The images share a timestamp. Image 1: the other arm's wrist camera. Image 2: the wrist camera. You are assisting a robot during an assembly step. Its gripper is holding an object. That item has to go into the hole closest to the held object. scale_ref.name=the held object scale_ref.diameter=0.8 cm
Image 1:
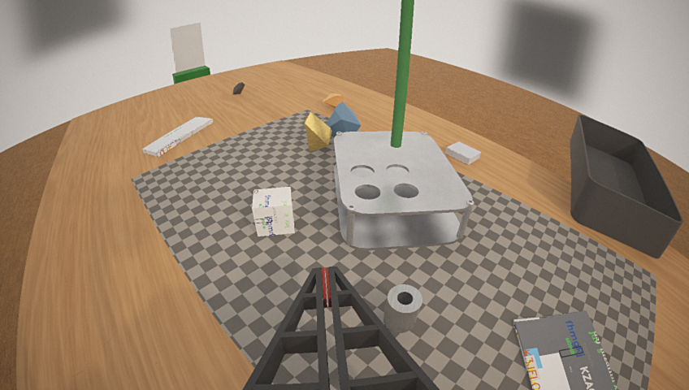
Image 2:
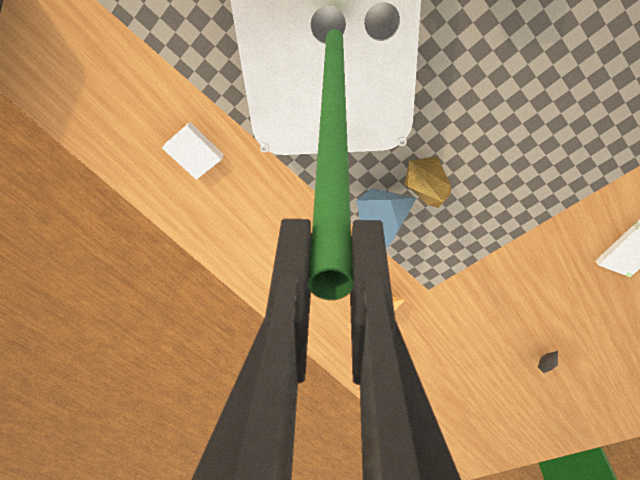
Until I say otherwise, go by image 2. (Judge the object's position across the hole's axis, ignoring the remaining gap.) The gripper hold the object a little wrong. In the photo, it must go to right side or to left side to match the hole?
Left side
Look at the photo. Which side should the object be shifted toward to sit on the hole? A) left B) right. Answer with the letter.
A
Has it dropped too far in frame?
Yes
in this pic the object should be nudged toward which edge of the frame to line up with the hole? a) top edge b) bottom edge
a
